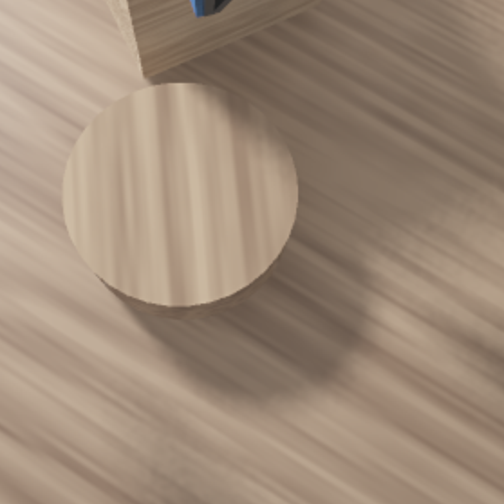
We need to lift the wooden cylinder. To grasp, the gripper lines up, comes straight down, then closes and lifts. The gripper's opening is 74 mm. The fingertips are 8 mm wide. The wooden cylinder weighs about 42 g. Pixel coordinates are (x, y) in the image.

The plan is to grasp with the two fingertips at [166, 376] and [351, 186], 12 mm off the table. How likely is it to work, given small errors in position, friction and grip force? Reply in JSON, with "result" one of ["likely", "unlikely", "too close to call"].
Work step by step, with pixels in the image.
Way in: clear.
The fingers overlap it by 10 mm from their tips.
They meet a corner or a slope.
That's too steep for friction to hold.
Answer: {"result": "unlikely"}
